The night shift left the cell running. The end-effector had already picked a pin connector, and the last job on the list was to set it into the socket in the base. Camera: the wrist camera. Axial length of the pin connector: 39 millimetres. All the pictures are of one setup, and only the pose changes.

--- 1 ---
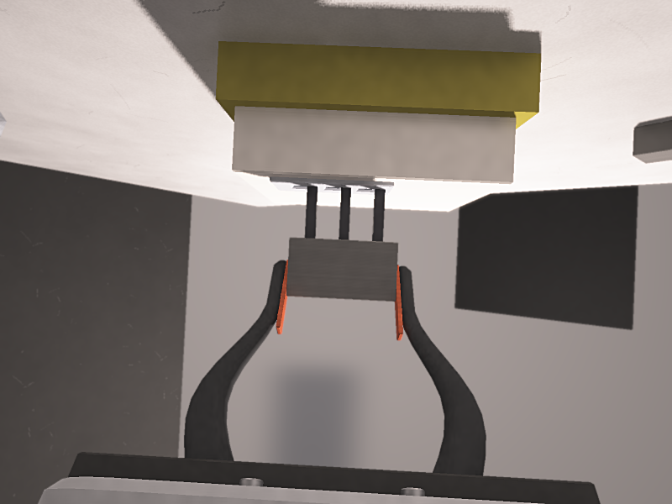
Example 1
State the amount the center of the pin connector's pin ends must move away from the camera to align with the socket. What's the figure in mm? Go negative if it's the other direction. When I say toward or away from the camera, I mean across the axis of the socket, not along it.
+2.7

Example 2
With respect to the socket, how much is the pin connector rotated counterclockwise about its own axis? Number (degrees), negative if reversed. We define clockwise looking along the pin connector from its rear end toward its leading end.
0

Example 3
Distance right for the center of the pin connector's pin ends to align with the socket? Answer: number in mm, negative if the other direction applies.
-5.0

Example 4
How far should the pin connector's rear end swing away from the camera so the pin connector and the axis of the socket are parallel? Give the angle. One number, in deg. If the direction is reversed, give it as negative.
0

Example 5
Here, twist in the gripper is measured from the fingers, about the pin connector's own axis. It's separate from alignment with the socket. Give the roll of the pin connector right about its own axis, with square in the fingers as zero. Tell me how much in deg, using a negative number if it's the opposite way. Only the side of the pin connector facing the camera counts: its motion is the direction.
0

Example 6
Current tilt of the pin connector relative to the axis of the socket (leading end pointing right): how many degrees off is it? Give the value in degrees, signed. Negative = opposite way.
0
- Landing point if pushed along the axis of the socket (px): (346, 188)

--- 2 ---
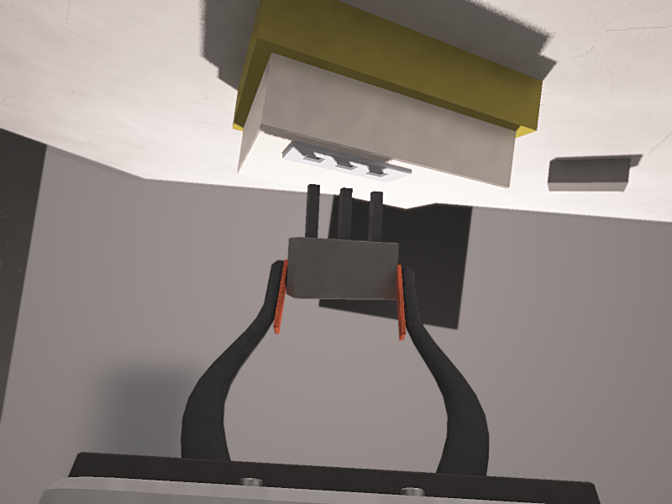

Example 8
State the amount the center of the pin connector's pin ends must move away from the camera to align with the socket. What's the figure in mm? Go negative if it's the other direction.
-2.9

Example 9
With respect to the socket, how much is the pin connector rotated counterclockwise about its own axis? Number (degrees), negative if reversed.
+1

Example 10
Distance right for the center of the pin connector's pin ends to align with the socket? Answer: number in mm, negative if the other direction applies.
-1.0

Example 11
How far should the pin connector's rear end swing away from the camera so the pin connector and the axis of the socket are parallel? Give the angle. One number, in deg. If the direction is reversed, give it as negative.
-2

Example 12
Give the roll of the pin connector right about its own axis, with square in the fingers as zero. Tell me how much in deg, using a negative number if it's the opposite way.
+20

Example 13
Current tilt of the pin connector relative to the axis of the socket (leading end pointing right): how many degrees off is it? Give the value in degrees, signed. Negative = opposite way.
-5
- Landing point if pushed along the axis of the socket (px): (348, 169)

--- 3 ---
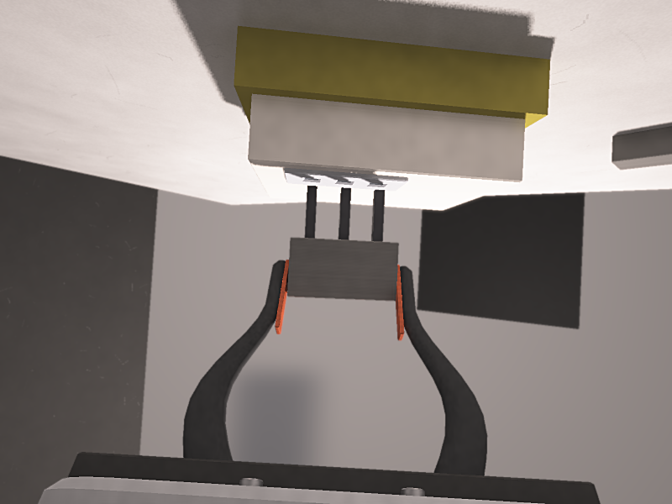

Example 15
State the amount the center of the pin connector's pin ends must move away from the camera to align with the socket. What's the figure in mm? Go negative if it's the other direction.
+2.3

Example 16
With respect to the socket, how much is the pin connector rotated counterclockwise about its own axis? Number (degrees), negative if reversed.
+1

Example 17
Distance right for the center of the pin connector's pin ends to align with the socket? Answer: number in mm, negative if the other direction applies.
-0.7

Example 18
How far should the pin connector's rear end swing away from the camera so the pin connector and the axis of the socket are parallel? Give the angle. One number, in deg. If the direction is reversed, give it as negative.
-1

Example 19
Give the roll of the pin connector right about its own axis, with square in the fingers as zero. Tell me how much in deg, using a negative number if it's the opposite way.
+5

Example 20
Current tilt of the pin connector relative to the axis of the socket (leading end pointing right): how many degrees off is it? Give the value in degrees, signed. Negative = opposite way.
-1
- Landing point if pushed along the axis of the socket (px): (346, 181)

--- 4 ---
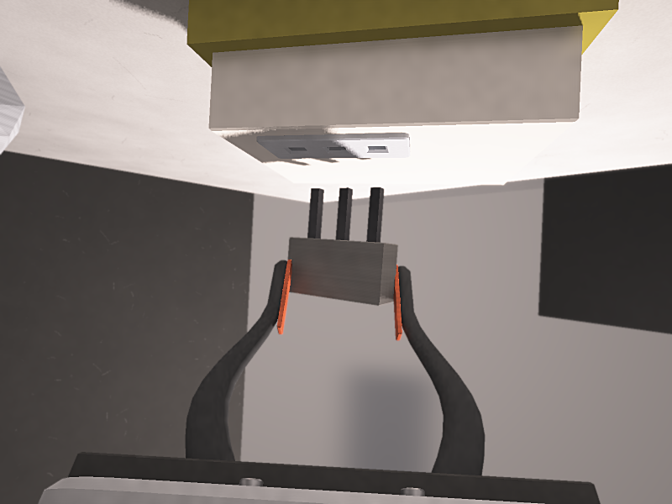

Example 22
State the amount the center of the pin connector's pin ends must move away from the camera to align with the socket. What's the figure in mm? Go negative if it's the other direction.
-23.0

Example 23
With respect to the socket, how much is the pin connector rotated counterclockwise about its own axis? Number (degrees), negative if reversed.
+17

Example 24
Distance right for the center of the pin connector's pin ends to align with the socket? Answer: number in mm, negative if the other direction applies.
-4.0

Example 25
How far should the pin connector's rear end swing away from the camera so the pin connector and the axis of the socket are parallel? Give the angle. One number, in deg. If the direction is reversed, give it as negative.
-1

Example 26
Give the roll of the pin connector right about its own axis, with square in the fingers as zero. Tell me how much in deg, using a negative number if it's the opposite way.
-28

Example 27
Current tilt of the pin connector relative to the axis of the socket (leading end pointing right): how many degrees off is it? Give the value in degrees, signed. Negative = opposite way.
+1
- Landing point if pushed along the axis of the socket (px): (347, 168)

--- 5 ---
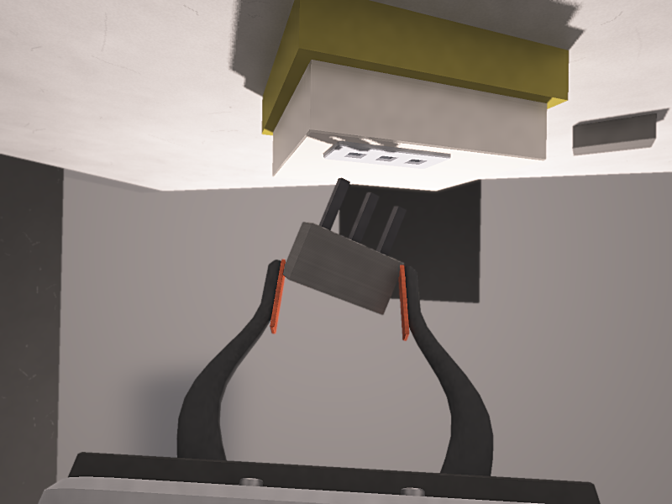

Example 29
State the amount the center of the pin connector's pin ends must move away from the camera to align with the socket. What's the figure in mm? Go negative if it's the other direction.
+2.0

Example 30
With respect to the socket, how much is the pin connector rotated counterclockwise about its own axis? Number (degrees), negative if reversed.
-2

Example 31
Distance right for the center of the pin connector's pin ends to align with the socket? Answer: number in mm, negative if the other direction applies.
+4.5

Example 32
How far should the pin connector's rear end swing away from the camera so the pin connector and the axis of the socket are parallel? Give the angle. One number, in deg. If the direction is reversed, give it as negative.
+4

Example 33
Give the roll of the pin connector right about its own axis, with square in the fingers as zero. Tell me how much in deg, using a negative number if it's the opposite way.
+21

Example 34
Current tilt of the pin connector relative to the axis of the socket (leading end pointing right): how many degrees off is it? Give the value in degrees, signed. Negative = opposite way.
+21
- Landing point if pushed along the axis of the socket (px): (373, 157)

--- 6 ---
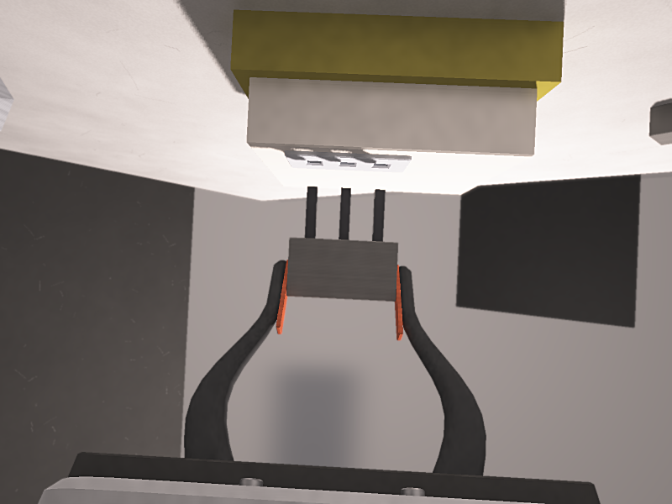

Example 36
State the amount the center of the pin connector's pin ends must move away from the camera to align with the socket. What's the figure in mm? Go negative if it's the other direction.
0.0

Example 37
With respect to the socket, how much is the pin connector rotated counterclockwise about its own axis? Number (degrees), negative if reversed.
0

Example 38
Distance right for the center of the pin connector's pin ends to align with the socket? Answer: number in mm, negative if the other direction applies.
0.0

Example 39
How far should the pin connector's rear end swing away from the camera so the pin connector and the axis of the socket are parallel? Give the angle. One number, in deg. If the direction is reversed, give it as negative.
0

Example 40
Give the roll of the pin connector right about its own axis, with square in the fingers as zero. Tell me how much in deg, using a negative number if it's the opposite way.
0

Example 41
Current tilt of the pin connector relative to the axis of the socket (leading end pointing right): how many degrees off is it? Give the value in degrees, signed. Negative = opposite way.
0
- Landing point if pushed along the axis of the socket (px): (347, 164)

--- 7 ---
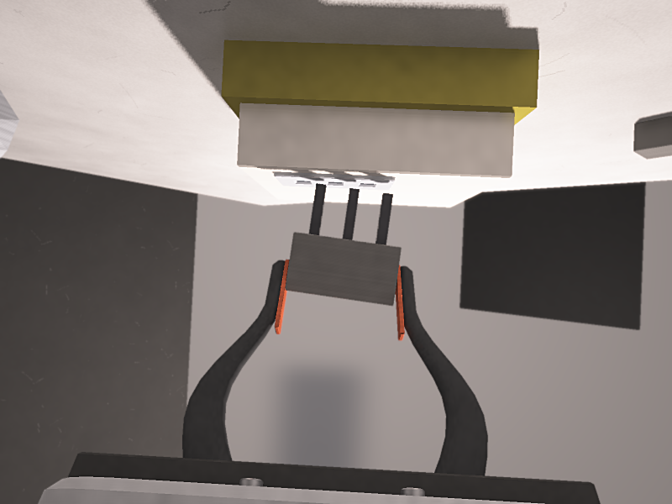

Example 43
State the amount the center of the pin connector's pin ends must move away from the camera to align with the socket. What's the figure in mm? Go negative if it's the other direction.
+5.0

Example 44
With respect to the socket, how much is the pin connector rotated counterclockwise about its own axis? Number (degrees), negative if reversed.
-1

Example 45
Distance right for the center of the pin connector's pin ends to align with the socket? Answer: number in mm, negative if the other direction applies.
-7.3

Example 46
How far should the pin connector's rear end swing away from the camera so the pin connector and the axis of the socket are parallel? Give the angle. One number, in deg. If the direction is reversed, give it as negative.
+2

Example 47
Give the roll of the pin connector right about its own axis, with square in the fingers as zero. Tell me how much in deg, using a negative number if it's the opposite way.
0

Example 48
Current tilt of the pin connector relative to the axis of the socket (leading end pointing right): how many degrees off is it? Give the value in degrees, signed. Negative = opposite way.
+5
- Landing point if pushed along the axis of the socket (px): (354, 182)

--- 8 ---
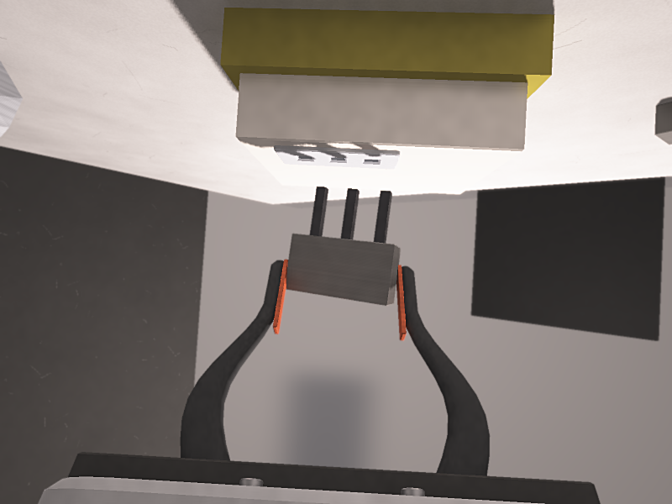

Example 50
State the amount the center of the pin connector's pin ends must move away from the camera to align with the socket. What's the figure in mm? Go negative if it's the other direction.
-0.9

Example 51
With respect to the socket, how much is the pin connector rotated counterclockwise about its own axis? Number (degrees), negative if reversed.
+15

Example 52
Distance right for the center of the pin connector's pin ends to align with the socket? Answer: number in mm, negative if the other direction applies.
-6.4

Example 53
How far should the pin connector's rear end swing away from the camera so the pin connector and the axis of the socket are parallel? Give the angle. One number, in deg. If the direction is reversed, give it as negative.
+1

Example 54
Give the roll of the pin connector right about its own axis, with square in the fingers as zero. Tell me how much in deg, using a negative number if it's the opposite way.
-18

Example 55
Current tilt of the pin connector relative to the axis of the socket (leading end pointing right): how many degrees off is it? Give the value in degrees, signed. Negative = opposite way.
+4
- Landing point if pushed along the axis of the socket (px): (355, 162)
